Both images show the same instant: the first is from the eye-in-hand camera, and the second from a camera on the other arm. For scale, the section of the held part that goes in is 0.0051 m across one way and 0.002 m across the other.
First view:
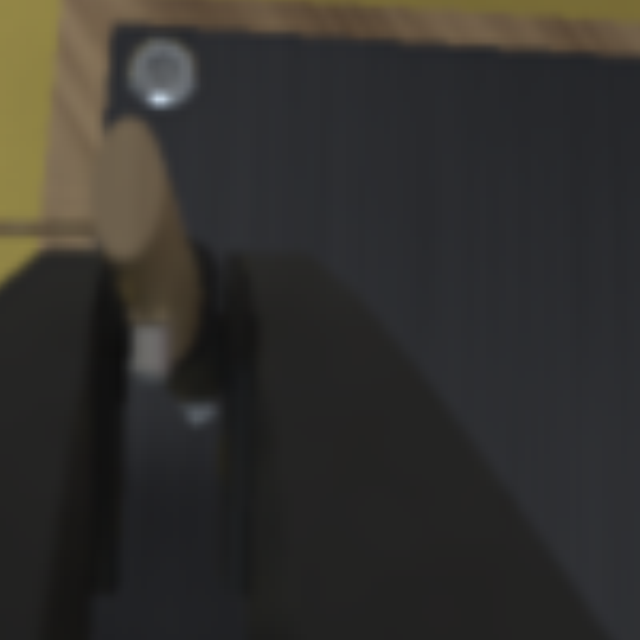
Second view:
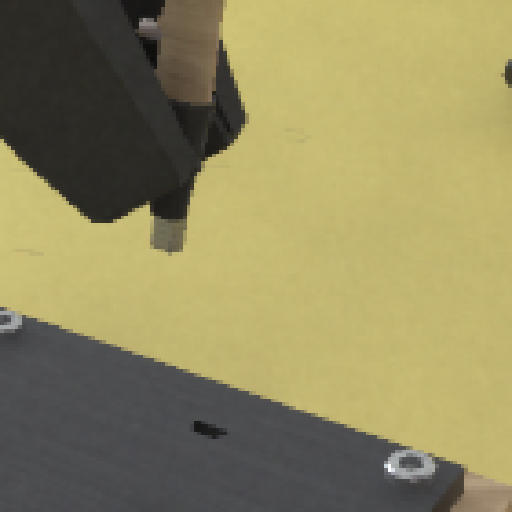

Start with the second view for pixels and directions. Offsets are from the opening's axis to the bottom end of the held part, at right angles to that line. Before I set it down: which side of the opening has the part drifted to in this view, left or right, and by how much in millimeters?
Left, 5.7 millimeters

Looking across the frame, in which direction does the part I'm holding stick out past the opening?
To the left.

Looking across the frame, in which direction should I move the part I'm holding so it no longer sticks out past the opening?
To the right.

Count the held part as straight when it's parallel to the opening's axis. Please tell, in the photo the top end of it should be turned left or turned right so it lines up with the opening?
left

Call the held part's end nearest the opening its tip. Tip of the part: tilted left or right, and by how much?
Left by 8°

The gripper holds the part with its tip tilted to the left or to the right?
The tip is tilted to the left.

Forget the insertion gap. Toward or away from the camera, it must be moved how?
Toward the camera

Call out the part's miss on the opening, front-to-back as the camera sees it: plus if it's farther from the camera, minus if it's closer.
+3.9 mm

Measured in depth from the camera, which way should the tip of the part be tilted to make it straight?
Away from the camera

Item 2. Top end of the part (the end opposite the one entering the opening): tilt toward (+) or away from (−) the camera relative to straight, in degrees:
-4°
